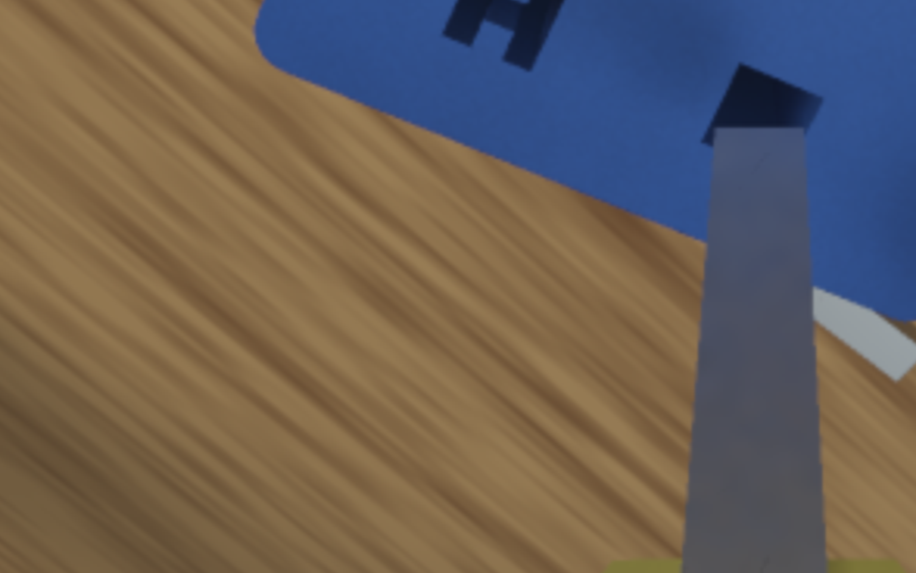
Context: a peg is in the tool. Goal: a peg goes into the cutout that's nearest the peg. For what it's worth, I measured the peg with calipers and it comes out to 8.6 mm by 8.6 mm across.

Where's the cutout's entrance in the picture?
(762, 120)
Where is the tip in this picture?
(759, 166)
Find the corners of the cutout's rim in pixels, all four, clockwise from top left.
(740, 62), (824, 98), (784, 177), (700, 142)
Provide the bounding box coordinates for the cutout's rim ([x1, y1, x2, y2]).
[700, 62, 824, 177]
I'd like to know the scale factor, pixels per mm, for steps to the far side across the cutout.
8.8
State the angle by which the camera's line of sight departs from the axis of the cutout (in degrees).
24°
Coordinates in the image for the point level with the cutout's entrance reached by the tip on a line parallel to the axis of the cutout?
(754, 117)
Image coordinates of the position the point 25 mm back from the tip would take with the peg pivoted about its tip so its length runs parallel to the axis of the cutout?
(772, 299)
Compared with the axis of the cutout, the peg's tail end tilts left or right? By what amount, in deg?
Left, 3°
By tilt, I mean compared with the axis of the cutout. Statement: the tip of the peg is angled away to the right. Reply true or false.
true
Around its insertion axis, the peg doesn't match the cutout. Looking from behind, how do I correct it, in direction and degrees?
Clockwise by 25°
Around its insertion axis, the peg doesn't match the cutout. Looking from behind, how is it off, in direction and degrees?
Counter-clockwise by 25°
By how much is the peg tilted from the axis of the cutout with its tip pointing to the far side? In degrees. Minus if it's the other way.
-1
